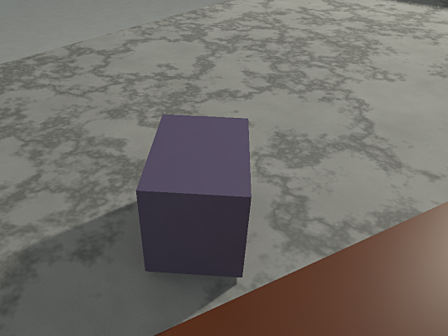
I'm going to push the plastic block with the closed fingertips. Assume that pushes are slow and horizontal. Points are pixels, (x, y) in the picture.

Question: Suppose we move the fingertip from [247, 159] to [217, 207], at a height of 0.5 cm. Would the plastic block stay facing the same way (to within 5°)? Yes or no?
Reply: No
